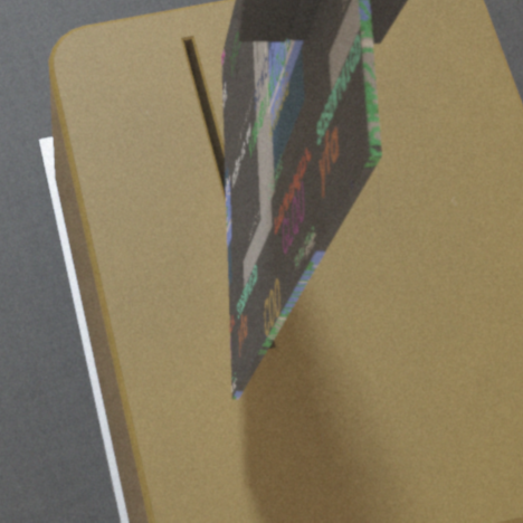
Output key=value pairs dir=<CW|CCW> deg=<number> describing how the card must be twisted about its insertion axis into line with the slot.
dir=CCW deg=13
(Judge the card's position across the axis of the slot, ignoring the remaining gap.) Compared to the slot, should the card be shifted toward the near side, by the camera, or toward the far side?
Toward the far side, 10.5 mm.
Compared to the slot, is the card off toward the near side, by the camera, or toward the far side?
Toward the near side, 10.5 mm.
